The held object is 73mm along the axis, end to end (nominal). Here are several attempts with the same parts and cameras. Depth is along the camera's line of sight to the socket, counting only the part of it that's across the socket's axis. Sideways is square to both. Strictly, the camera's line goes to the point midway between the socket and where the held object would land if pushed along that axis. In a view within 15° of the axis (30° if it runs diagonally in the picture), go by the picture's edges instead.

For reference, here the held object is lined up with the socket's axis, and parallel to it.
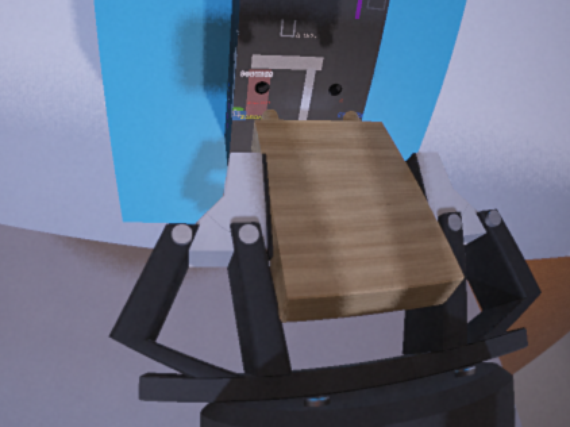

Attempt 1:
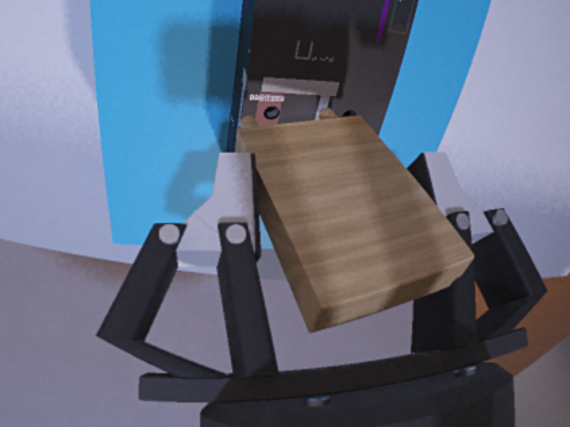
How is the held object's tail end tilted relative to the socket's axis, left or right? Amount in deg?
Right, 10°
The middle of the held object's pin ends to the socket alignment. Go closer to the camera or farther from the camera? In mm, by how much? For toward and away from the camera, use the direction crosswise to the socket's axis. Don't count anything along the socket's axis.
Farther, 5.4 mm
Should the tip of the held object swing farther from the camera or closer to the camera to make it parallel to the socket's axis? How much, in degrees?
Farther, 5°
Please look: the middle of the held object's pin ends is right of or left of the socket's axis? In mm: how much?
Left, 8.1 mm
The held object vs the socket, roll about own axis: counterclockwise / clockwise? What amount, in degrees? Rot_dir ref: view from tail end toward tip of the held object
Counterclockwise, 2°
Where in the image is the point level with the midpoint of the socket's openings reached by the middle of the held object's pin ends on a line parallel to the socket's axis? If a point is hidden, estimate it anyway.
[285, 111]

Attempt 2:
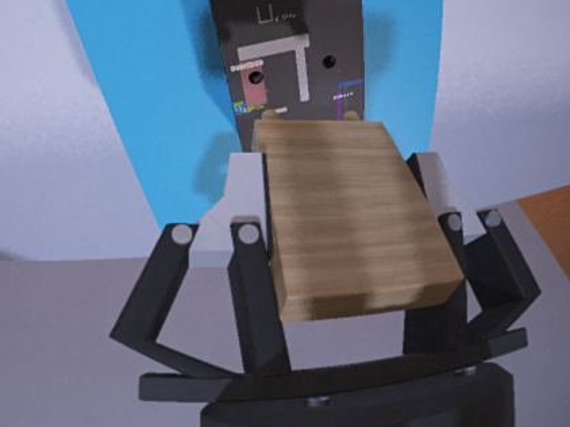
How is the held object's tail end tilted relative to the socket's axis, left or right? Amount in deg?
Left, 3°
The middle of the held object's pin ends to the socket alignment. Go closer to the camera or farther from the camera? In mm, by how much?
Closer, 6.4 mm
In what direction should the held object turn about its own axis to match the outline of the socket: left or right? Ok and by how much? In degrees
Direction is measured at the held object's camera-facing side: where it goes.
Left, 14°
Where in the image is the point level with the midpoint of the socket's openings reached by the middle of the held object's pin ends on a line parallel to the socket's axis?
[294, 84]

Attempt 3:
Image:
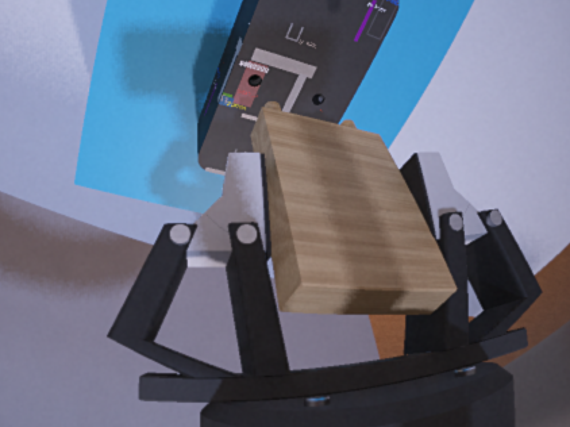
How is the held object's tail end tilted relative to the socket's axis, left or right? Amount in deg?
0°
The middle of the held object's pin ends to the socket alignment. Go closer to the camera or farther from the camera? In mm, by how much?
Farther, 5.3 mm
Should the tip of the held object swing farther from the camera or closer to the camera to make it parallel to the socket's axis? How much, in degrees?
0°
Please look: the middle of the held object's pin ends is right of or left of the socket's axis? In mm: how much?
Right, 4.5 mm
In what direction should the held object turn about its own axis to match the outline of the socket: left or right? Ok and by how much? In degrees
Right, 3°
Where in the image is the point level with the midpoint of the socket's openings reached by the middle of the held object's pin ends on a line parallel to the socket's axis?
[293, 75]
